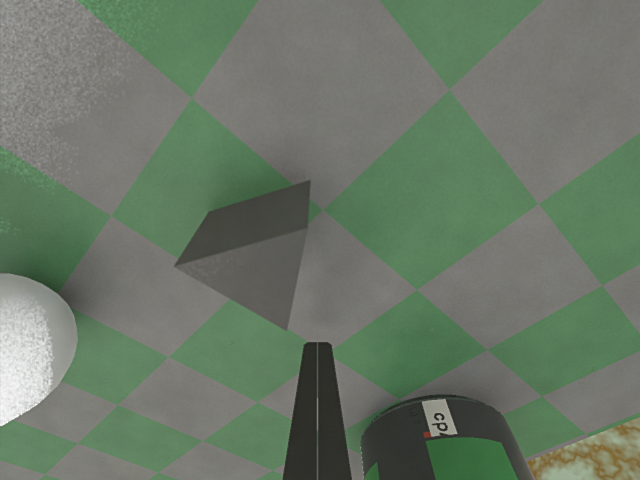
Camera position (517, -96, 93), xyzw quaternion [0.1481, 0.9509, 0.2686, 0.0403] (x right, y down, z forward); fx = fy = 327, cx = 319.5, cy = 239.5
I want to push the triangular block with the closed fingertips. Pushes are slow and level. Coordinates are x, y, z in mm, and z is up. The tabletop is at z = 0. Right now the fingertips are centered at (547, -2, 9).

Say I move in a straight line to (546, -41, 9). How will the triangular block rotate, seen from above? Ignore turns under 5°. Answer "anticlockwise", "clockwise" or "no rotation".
no rotation

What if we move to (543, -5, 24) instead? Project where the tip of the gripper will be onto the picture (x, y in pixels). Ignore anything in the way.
(327, 374)
